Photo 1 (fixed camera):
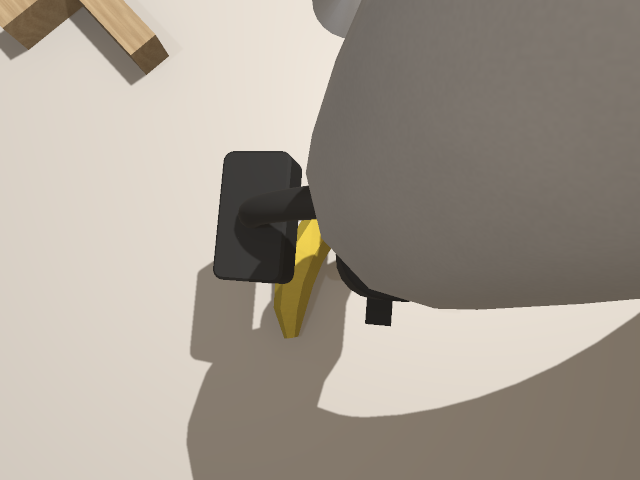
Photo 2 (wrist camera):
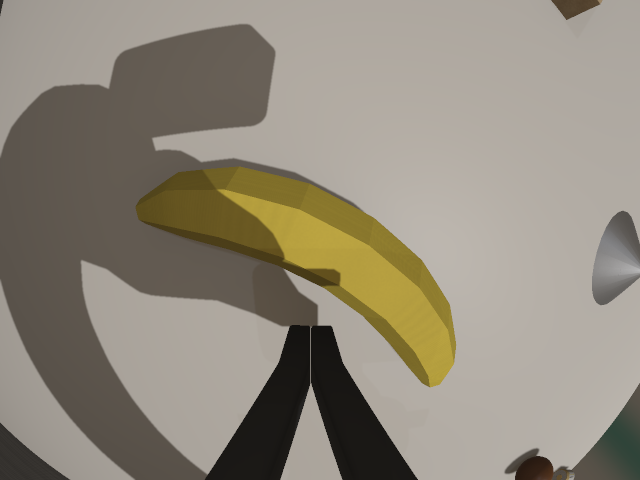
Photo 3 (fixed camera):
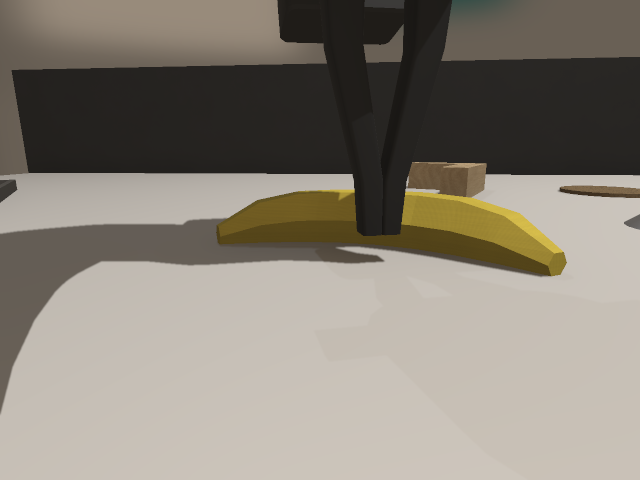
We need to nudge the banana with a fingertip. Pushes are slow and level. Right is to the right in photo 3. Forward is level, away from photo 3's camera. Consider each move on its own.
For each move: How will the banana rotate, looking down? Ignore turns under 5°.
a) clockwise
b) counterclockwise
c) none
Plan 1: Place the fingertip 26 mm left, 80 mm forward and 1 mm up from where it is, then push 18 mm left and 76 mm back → b
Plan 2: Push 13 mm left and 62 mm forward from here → a
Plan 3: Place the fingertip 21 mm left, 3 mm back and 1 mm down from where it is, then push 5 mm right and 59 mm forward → a
